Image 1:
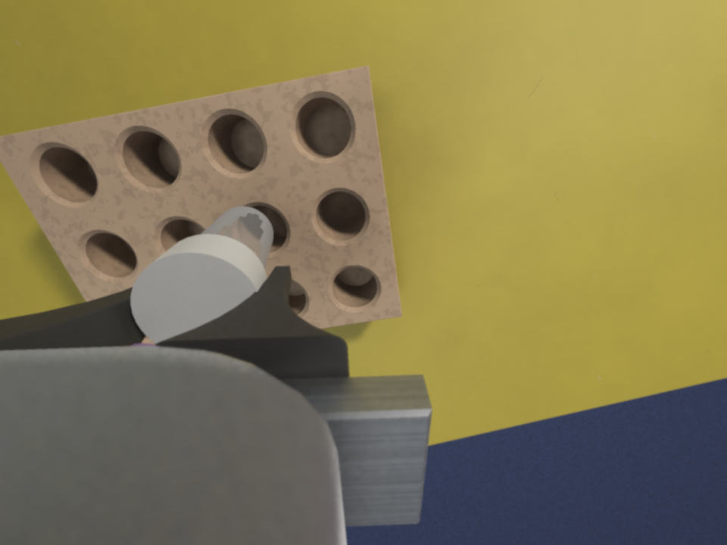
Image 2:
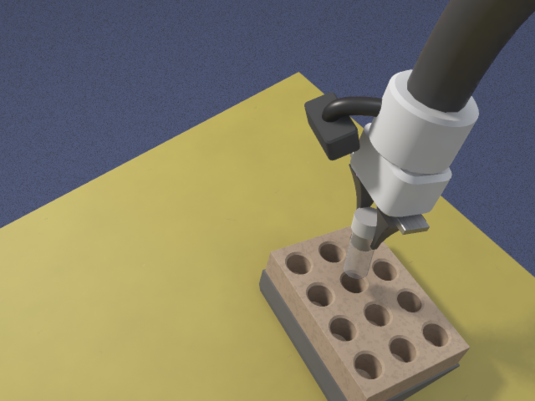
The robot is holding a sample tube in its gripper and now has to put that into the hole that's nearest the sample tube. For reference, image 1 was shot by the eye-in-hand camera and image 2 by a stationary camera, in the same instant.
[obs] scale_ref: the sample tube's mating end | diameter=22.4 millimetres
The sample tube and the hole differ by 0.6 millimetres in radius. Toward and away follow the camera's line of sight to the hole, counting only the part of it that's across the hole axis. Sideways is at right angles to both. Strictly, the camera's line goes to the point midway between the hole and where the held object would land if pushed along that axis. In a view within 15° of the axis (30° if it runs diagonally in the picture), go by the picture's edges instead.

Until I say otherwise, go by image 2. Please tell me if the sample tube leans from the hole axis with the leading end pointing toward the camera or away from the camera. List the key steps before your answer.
Leading end at [355, 271]
50 mm back along its center line: [366, 229]
If it were straight, that would be at [371, 235]
The difference has a component of 4.4 px away from the camera
At about 0.81 px/mm, that's 4.4 / 0.81 = 5.4 mm
Its rear end leans asin(5.4 / 50) = 6° that way, so its leading end points toward the camera
Final answer: Toward
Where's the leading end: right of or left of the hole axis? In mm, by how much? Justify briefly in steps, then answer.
Leading end at [355, 271], hole at [354, 281]
Gap along the axis ≈ 18.4 mm
Pushed straight in, it lands at [350, 283]
Its miss has a component of 3.2 px left
Scale that way ≈ 1.09 px/mm
Offset = 3.2 / 1.09 = 2.9 mm
Final answer: Left, 2.9 mm
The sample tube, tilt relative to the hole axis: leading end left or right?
Right
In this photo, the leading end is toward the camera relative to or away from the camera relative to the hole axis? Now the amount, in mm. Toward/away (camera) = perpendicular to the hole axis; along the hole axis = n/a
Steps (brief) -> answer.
Image 2: leading end at [355, 271], hole at [354, 281]
Image 1: leading end at [245, 232], hole at [261, 231]
Let g be the gap along the axis, d the offset away from image 2's camera, and s the offset to the right in image 2
s ≈ -2.9 mm
In image 2 it looks 9.3 mm out along the axis: 0.65 g + 0.76 d = 9.3
In image 1 it looks -3.8 mm across the axis (down is positive): 1.0 d + 0.07 s = -3.8
Solving: g = 18.5 mm, d = -3.6 mm
Final answer: Toward, 3.6 mm
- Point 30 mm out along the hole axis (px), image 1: [239, 253]
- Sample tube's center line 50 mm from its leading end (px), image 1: [215, 283]
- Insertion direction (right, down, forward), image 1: [-0.02, -0.40, 0.92]
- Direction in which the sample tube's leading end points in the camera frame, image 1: [-0.18, -0.38, 0.90]
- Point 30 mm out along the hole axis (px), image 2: [363, 261]
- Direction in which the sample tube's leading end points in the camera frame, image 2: [-0.10, 0.80, 0.59]
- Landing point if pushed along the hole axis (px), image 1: [258, 221]
